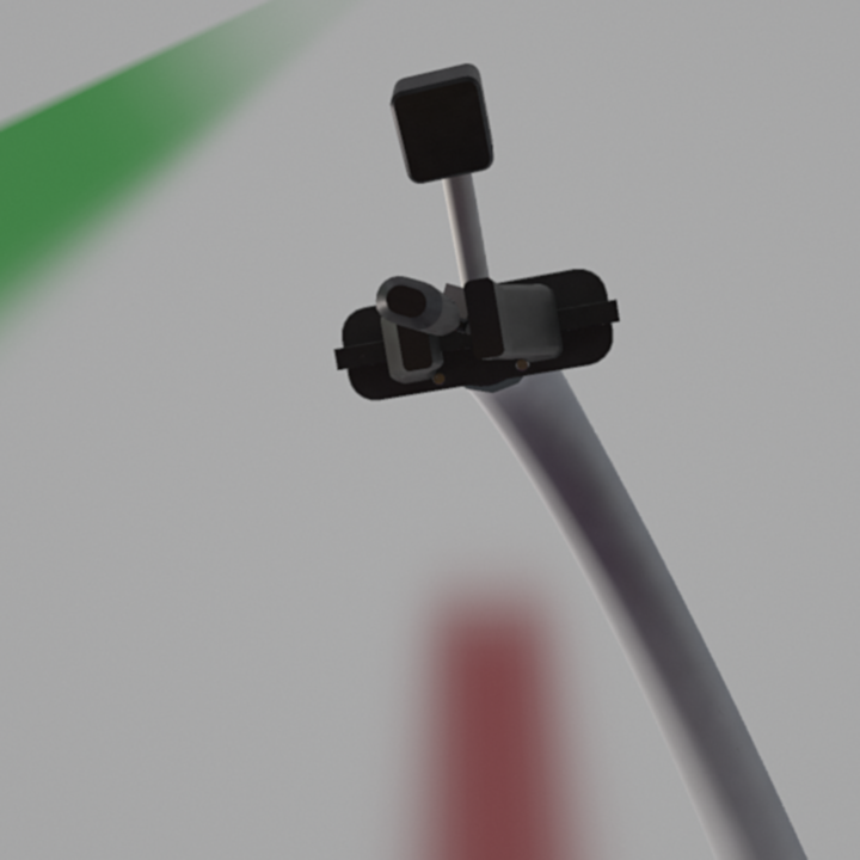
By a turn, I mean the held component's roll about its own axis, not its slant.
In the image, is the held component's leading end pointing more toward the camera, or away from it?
Toward

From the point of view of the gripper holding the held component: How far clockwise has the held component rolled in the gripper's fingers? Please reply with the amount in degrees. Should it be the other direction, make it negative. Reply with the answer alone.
-26

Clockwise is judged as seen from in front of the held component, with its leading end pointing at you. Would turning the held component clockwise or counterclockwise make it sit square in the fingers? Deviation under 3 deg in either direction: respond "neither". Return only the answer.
Counterclockwise

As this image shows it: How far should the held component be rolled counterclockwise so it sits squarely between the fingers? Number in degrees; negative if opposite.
26
